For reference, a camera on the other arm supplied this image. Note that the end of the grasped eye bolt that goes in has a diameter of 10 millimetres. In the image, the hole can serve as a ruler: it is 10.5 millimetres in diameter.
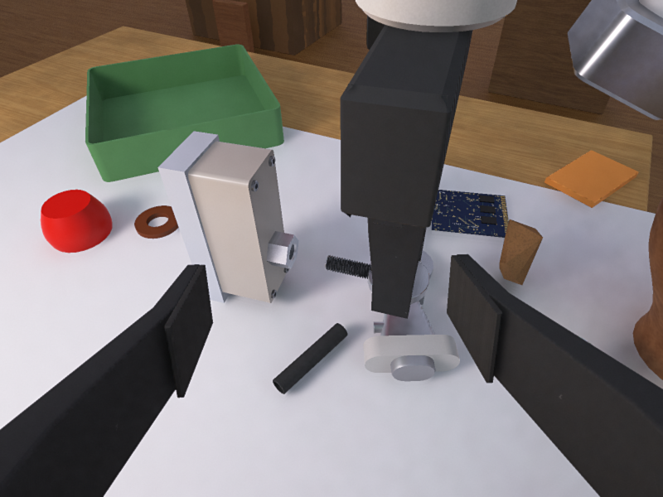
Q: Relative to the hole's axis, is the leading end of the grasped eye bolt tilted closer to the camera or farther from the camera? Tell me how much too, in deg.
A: 1° closer
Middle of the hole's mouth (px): [292, 252]
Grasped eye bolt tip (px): [327, 262]
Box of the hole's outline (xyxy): [289, 244, 295, 260]
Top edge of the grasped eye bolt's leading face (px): [328, 254]
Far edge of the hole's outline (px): [295, 252]
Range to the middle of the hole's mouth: 28.6 cm
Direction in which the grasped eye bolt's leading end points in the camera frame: [-0.96, -0.21, 0.21]
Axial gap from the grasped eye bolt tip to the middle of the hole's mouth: 22 mm
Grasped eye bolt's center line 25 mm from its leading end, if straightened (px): [365, 270]
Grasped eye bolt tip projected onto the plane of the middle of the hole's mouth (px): [293, 255]
